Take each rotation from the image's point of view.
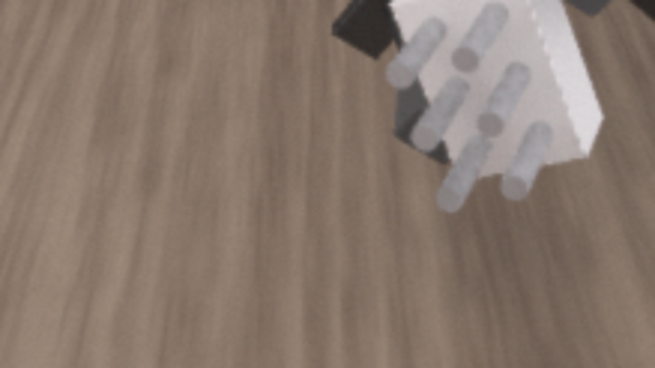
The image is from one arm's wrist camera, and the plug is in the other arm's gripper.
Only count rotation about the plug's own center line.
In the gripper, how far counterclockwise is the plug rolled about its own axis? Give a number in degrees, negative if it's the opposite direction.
-30.8
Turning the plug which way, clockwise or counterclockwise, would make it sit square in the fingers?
counterclockwise
